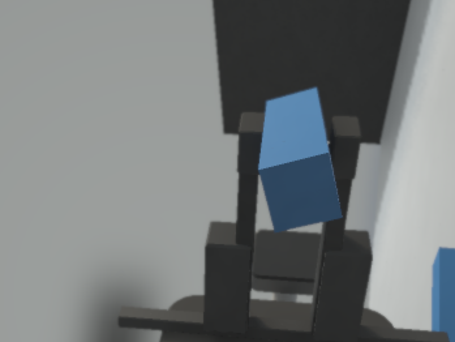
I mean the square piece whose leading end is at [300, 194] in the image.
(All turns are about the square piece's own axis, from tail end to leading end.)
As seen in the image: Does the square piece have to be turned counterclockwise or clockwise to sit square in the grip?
clockwise
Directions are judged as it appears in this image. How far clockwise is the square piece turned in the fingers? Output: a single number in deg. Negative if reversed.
-18
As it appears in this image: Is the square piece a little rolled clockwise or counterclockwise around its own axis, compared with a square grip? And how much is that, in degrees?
counterclockwise, 18°
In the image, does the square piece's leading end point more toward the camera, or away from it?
toward
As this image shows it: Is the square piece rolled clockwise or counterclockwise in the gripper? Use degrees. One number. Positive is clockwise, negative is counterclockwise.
-18
